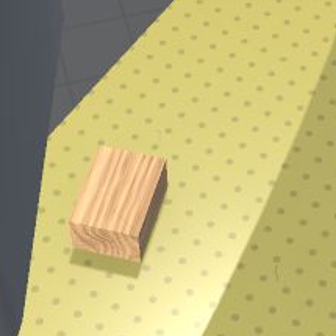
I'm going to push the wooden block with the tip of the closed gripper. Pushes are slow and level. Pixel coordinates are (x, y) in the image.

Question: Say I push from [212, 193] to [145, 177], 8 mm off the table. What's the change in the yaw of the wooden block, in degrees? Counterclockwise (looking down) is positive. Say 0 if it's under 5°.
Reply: 22
